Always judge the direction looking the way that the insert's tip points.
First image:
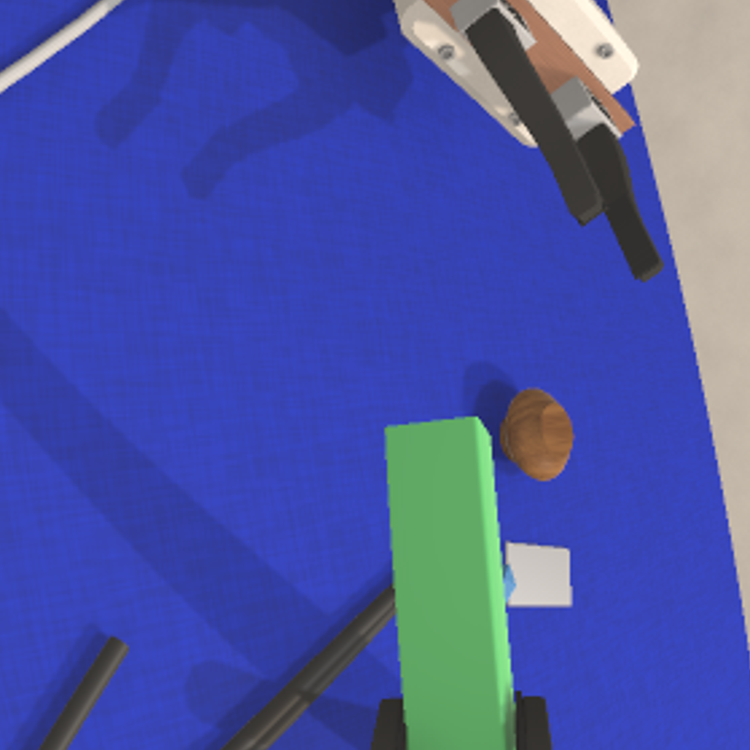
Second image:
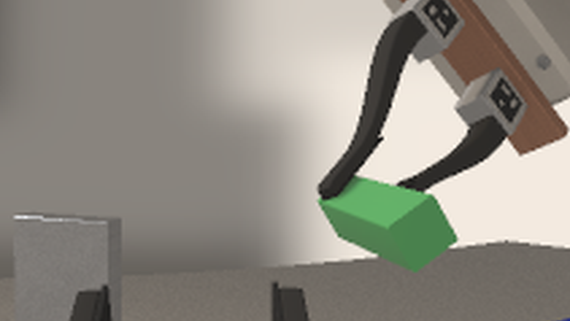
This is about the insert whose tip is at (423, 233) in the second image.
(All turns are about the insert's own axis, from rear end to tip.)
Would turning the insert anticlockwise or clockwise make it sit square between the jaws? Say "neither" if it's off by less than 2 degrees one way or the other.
clockwise
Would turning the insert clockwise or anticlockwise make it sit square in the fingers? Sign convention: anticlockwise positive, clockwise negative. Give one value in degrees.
-8
